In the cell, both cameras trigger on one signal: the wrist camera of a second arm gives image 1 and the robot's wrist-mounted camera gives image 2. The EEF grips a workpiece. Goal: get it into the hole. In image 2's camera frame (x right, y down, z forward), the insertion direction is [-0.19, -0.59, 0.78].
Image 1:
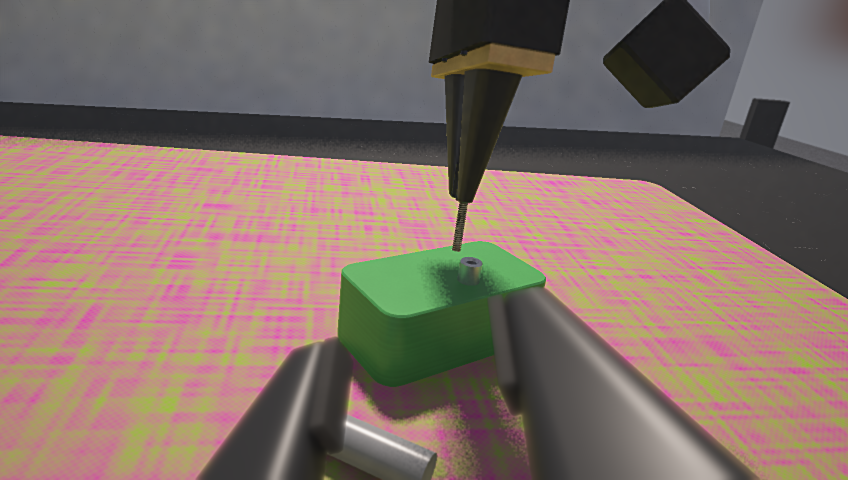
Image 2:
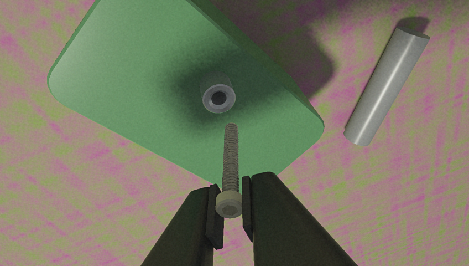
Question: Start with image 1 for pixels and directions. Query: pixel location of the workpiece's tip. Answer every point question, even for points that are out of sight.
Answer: [456, 250]
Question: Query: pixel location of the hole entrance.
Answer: [471, 261]
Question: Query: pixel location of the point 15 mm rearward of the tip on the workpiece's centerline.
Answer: [461, 215]
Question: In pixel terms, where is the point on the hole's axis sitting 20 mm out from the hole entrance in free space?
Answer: [478, 216]
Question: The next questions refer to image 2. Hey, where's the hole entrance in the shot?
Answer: [219, 99]
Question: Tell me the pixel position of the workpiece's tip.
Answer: [231, 127]
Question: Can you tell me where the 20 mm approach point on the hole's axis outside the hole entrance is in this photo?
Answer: [232, 142]
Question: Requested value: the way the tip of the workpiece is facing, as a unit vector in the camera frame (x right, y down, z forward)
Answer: [0.00, -0.61, 0.79]
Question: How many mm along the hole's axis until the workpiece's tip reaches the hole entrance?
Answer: 4.6 mm
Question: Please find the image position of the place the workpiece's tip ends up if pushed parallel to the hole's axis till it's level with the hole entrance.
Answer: [228, 118]
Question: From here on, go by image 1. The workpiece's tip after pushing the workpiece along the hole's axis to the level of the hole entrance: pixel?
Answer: [454, 260]
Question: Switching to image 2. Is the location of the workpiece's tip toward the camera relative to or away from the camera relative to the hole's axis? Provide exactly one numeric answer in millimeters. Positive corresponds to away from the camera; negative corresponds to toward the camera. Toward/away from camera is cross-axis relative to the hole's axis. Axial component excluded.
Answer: 7.2
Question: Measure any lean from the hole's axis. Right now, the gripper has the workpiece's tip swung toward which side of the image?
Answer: Right
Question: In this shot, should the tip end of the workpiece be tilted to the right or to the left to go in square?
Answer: It should be tilted to the left.
